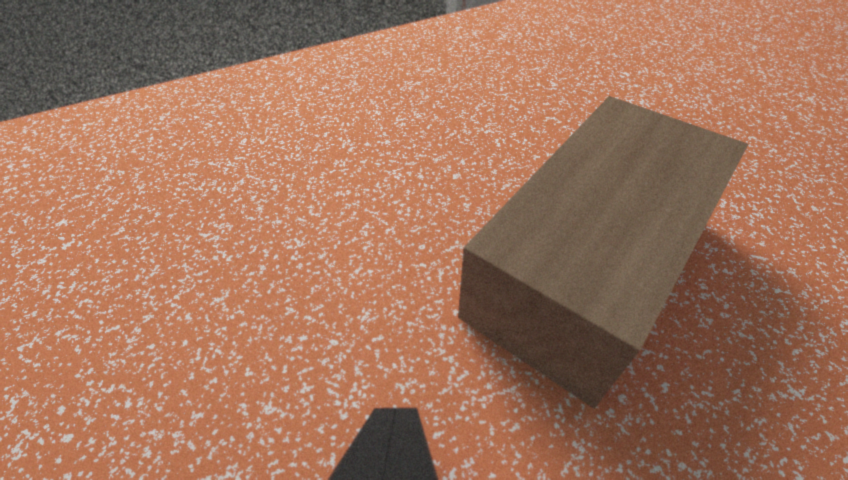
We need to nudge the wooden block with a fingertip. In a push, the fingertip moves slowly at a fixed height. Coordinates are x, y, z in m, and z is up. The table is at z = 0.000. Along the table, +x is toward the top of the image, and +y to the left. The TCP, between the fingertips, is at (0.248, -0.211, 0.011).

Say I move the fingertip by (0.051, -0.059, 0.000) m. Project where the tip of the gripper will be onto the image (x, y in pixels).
(568, 271)

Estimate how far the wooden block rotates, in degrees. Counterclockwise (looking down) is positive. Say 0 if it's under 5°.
0

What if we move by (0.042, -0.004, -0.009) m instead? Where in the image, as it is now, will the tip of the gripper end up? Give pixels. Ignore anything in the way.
(413, 307)
